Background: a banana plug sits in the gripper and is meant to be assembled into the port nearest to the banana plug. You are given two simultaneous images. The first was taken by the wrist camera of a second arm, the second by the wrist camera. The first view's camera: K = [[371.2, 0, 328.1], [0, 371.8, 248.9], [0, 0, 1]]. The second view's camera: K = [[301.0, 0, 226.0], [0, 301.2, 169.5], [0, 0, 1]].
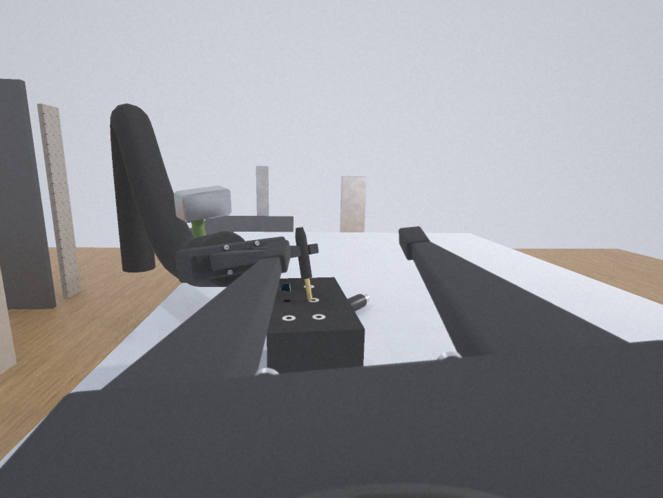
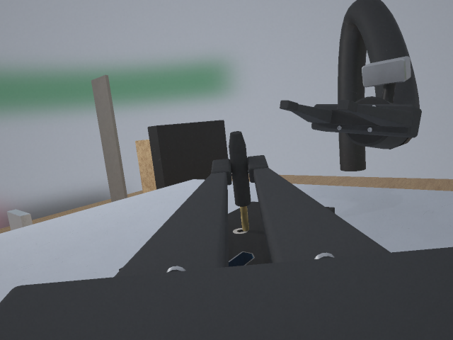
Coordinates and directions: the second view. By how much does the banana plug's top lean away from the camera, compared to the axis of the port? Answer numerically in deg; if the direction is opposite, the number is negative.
-14
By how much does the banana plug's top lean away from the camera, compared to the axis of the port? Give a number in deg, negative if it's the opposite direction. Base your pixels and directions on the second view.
-14
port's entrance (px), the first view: [313, 300]
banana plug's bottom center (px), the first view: [309, 300]
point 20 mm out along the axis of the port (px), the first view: [313, 276]
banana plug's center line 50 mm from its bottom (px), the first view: [300, 238]
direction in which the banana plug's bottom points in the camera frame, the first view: [0.14, 0.99, 0.03]
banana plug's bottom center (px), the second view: [245, 230]
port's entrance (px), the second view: [240, 230]
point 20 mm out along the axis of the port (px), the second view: [237, 197]
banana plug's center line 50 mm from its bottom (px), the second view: [237, 148]
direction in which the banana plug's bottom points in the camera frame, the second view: [0.11, 0.92, 0.37]
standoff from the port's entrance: 0.5 mm
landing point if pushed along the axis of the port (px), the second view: [245, 230]
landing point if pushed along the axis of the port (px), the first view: [309, 300]
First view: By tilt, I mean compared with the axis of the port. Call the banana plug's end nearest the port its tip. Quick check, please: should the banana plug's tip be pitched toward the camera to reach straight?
No
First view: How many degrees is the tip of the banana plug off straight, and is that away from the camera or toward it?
11°, toward the camera
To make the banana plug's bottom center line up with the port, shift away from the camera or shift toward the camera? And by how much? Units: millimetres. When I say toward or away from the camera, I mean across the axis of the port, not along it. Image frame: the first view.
away, 1.6 mm
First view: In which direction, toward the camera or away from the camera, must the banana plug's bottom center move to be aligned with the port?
away
